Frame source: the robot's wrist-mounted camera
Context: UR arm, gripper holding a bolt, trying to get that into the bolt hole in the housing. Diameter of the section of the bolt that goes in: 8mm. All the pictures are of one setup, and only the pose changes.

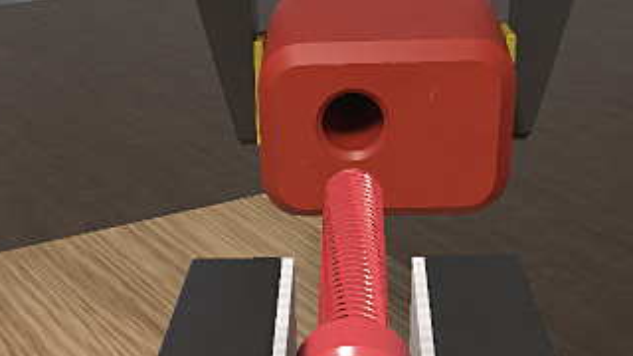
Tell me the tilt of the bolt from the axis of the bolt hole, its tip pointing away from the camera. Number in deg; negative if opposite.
0
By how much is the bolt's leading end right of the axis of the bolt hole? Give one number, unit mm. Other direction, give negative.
0.0
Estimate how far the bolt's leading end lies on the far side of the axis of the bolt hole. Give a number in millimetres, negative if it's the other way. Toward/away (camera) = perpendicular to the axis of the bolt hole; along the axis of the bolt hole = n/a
0.0

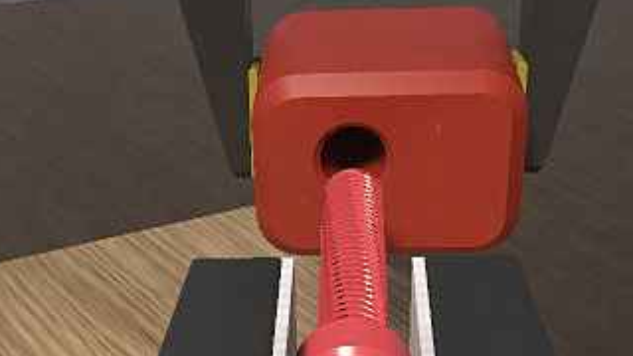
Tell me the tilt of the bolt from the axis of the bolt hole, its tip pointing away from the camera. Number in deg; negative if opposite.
0
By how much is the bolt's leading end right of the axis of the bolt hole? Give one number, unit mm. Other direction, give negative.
0.0
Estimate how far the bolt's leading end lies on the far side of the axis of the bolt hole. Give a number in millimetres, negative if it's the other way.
0.1

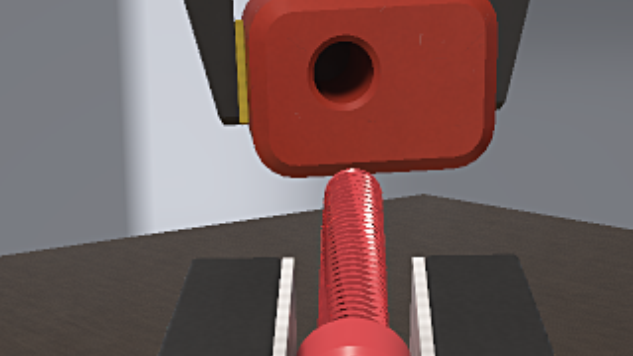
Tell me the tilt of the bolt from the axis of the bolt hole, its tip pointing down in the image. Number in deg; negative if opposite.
-13
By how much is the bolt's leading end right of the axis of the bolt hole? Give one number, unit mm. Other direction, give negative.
-2.2
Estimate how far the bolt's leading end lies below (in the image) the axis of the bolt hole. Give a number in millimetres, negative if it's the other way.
12.3

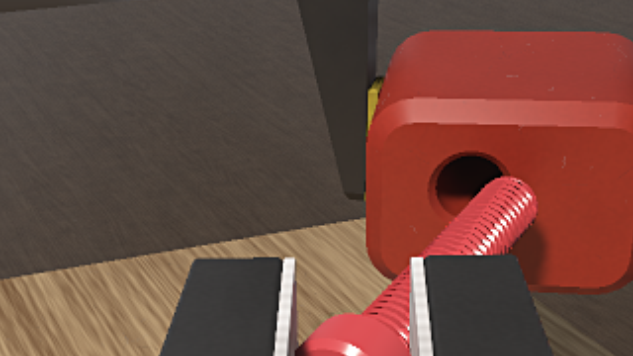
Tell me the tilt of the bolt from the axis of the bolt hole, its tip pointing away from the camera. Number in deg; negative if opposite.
-1
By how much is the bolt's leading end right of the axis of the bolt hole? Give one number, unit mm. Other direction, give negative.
5.3
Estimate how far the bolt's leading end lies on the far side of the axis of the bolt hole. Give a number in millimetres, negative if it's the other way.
-1.0

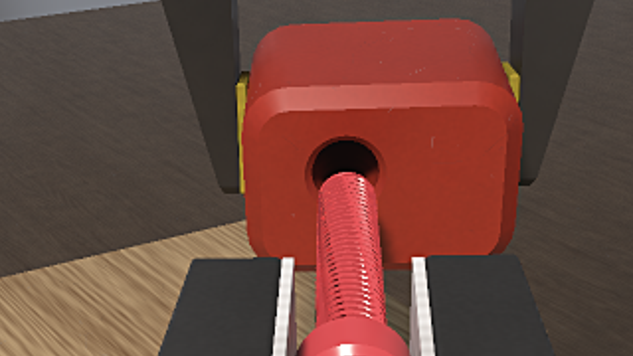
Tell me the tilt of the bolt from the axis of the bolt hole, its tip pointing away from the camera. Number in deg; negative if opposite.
0
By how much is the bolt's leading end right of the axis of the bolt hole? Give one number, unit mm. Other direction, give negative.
0.0
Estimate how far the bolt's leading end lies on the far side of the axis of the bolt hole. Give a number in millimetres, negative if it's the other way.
0.4

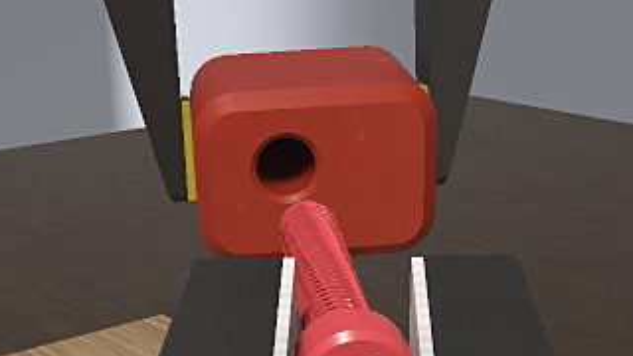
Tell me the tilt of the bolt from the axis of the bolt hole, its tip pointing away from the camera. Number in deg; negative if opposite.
0
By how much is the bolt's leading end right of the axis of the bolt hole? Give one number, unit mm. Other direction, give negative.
0.4

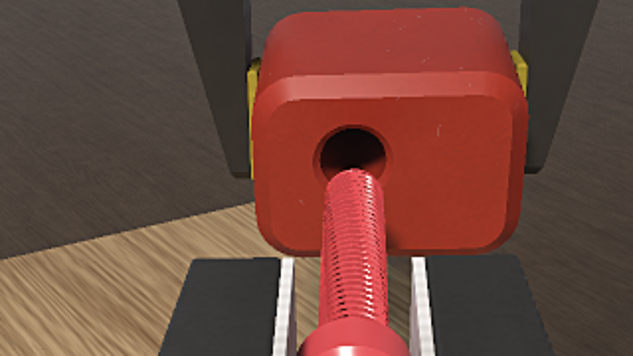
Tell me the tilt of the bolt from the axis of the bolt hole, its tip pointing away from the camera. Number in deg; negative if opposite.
0
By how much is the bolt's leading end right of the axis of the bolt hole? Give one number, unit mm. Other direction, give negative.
0.1
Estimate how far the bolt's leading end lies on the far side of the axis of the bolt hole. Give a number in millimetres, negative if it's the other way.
0.1
